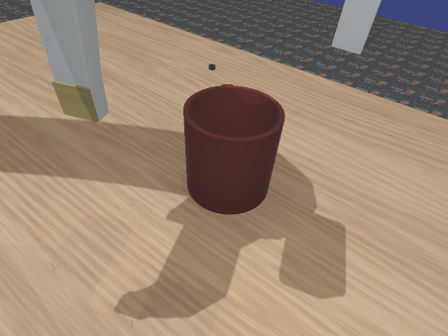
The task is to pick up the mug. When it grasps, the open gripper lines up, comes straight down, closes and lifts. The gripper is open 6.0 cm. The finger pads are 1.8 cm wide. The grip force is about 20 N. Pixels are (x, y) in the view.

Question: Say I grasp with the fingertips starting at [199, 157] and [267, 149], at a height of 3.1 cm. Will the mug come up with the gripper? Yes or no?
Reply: No
